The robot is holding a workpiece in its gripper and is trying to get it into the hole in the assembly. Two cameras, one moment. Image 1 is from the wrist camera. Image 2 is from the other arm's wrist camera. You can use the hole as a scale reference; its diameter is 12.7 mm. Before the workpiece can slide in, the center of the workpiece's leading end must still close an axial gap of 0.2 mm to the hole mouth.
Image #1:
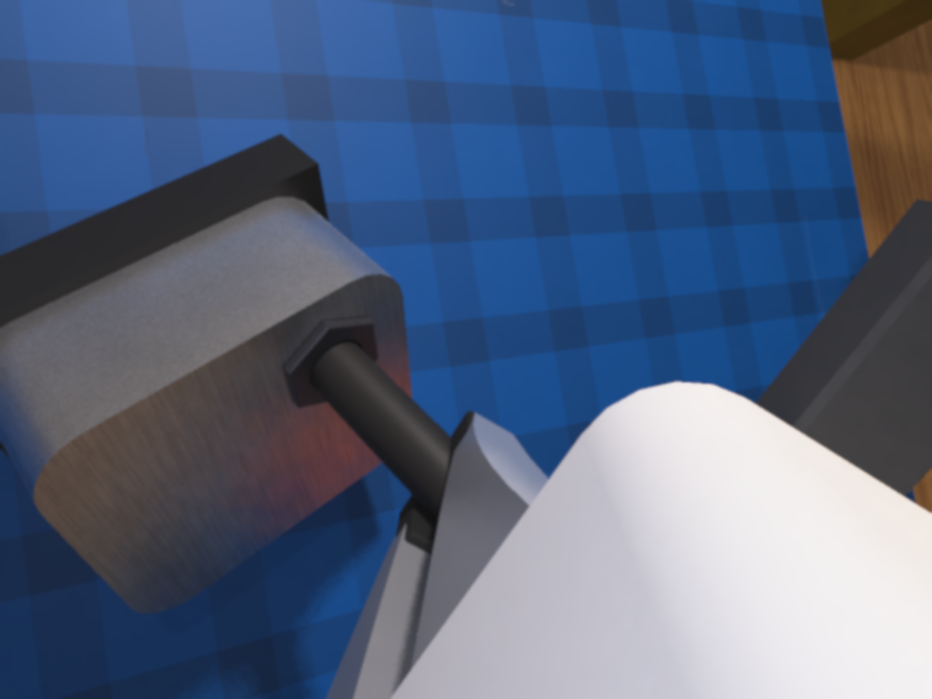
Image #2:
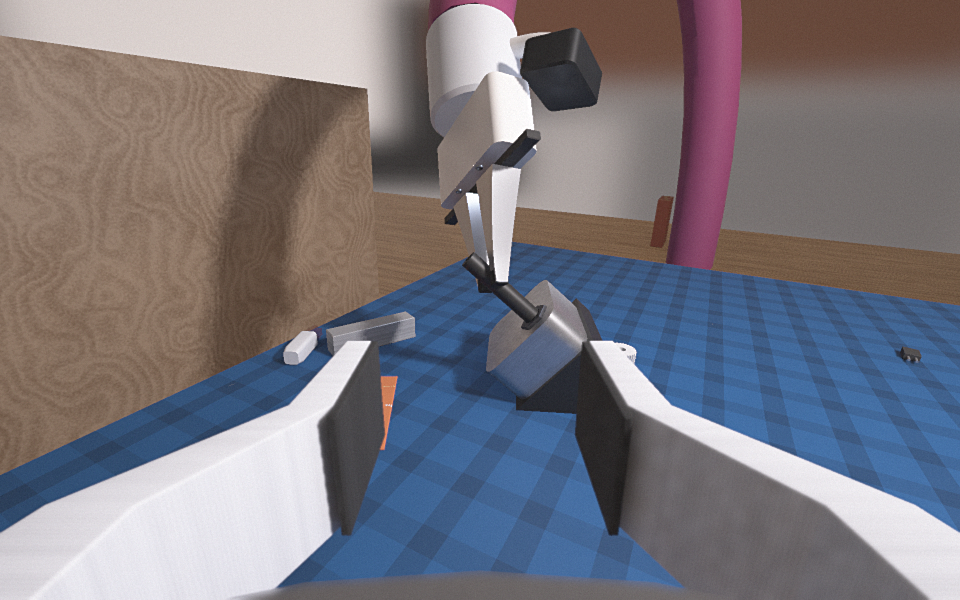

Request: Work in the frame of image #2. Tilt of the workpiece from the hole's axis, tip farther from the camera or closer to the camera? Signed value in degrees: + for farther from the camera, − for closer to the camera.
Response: 0
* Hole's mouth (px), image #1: (336, 365)
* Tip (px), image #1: (336, 367)
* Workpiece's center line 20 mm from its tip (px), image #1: (397, 430)
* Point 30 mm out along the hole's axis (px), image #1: (433, 463)
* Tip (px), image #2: (531, 315)
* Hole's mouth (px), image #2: (532, 316)
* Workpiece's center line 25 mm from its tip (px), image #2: (505, 291)
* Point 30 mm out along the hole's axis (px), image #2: (499, 287)
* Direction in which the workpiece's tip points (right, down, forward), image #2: [0.74, 0.65, 0.19]
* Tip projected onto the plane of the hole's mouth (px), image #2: (532, 316)
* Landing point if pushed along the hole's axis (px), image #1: (335, 366)
